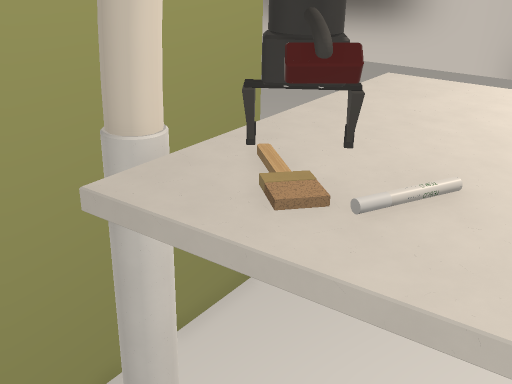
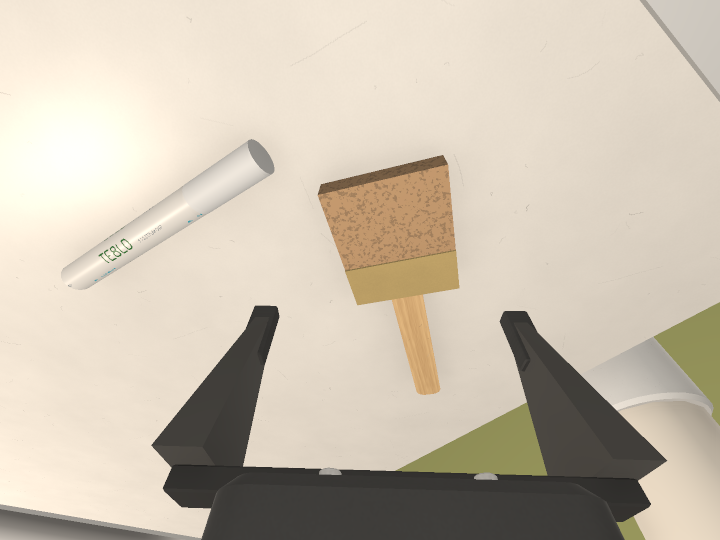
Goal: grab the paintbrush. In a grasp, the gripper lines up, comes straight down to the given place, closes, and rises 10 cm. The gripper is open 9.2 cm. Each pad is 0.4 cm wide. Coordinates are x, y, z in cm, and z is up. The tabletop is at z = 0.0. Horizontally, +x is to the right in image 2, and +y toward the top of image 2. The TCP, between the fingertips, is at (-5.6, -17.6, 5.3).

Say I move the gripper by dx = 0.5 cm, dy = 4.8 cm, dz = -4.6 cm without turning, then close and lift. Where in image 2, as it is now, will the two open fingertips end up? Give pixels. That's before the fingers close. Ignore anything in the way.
(295, 158) and (507, 161)

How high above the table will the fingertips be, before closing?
0.8 cm

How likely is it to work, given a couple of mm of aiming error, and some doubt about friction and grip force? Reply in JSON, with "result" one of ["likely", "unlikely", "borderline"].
{"result": "unlikely"}
